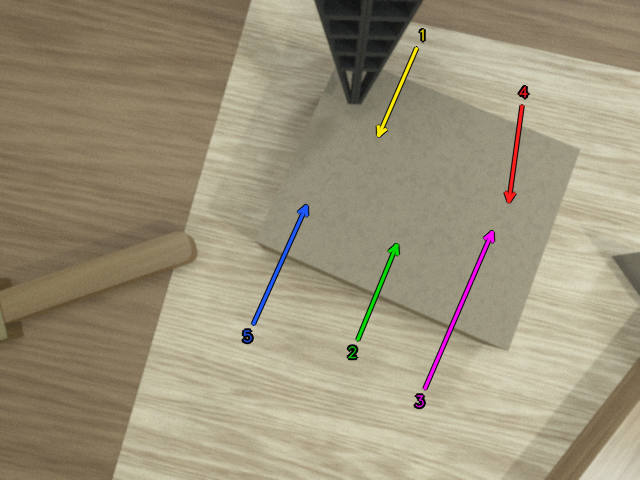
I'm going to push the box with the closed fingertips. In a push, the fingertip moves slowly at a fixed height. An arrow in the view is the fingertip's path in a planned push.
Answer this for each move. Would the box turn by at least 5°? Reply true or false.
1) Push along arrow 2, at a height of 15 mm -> false
